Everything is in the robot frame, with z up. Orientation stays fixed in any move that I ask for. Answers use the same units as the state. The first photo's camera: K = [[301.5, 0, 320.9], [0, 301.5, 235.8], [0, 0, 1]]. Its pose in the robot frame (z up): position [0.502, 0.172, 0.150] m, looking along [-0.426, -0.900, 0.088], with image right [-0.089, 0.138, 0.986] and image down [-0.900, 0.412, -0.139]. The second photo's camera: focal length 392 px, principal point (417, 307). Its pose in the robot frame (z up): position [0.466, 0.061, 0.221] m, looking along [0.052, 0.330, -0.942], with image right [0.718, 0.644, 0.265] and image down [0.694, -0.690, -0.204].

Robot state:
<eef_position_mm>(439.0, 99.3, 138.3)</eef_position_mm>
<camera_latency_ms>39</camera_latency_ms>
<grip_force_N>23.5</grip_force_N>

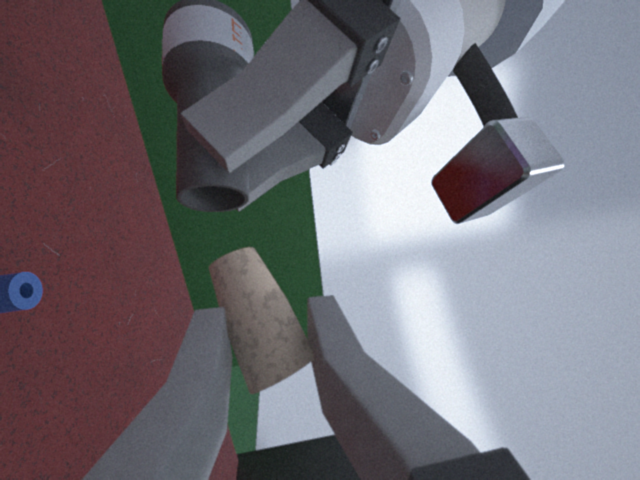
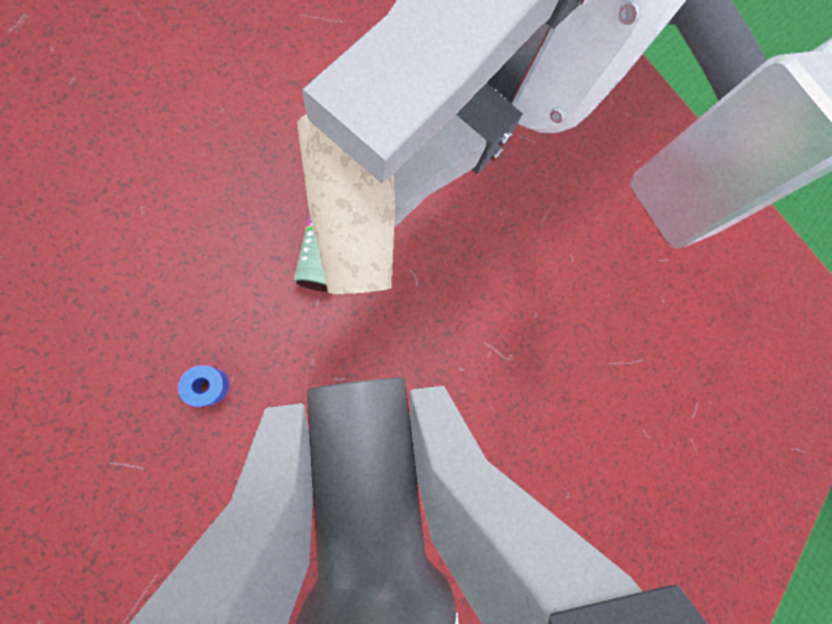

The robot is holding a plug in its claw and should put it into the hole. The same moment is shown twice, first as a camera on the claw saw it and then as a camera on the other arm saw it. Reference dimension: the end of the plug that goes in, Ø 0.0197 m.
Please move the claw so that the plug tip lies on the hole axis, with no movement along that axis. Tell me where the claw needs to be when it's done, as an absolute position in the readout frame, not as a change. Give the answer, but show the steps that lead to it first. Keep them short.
Now at (439.0, 99.3, 138.3)
Move by (-1.2, -1.7, -5.7)
x: 439.0 - 1.2 = 437.8
y: 99.3 - 1.7 = 97.6
z: 138.3 - 5.7 = 132.6
=> (437.8, 97.6, 132.6)
